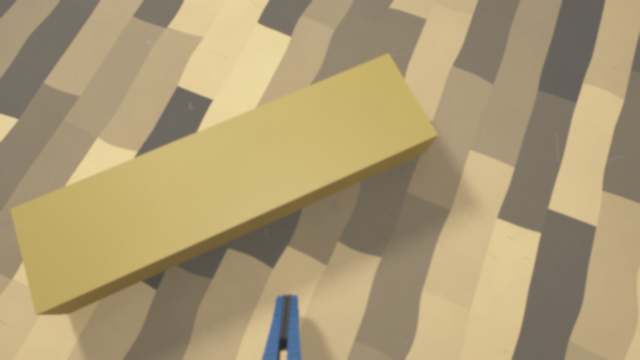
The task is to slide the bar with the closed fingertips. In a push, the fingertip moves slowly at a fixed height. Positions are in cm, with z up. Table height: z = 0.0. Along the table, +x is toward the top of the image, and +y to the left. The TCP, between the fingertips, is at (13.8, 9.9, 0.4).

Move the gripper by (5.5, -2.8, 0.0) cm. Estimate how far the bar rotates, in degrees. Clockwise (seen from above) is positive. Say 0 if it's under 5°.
-9

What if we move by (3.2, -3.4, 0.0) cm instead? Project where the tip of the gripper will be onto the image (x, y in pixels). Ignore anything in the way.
(390, 202)
